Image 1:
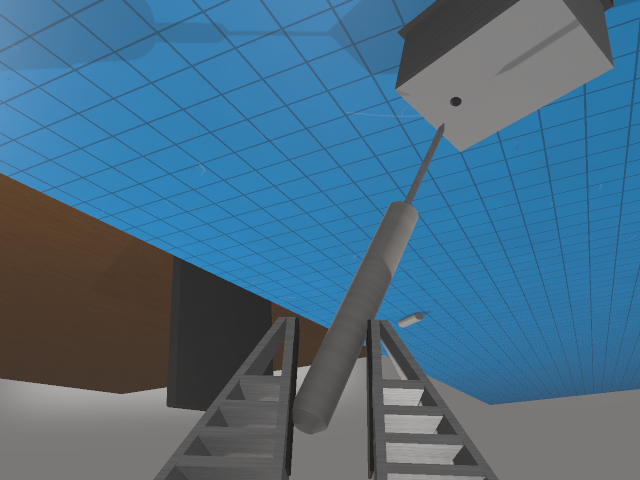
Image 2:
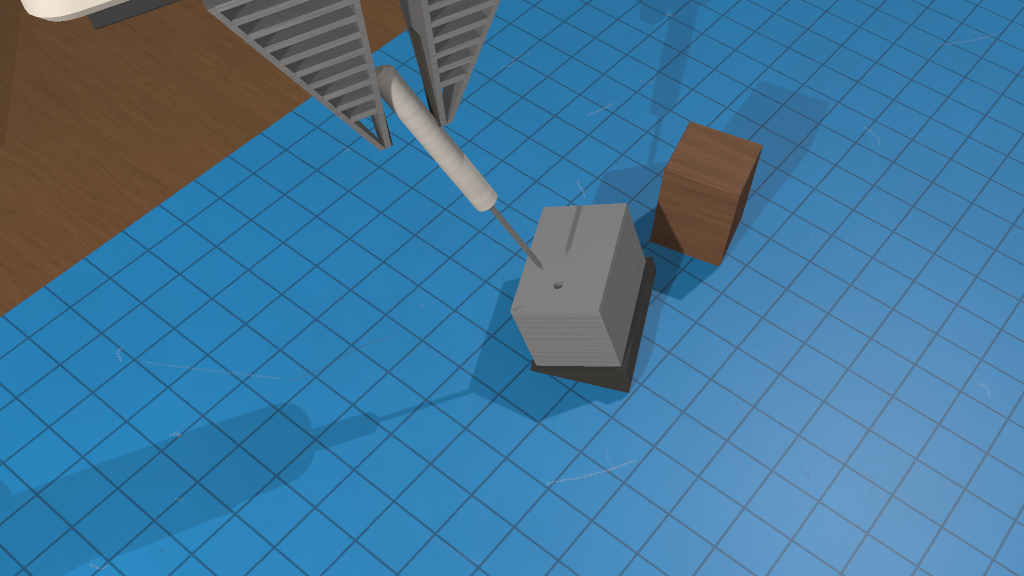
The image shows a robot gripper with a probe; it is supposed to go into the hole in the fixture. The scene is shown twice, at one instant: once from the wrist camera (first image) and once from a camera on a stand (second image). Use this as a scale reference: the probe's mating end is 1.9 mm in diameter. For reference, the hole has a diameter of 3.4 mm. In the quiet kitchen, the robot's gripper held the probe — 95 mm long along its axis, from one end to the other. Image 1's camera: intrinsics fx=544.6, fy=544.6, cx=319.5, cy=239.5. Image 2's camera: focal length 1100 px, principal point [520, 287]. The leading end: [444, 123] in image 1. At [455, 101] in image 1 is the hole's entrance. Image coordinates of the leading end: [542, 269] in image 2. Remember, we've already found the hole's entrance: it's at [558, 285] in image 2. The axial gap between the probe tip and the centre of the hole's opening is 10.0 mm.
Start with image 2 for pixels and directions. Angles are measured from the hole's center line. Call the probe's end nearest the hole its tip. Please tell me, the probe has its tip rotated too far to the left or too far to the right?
Too far to the right.
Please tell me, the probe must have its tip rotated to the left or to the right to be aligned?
To the left.
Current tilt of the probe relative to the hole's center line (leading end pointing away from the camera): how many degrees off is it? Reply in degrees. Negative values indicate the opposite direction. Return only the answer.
1
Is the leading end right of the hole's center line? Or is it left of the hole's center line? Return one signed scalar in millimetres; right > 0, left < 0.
-3
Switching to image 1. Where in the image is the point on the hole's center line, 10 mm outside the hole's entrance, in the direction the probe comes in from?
[453, 124]
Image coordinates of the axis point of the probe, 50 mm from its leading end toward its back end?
[384, 252]
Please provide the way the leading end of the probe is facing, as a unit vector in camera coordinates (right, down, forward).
[0.40, -0.72, 0.57]
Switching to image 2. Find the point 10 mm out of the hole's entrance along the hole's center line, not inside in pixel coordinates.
[549, 265]
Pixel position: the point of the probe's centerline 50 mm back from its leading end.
[463, 173]
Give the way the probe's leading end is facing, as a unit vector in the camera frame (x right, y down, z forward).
[0.48, 0.55, 0.68]
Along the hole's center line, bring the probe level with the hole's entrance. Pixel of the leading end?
[551, 289]
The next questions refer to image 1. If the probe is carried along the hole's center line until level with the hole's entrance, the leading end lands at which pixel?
[446, 100]
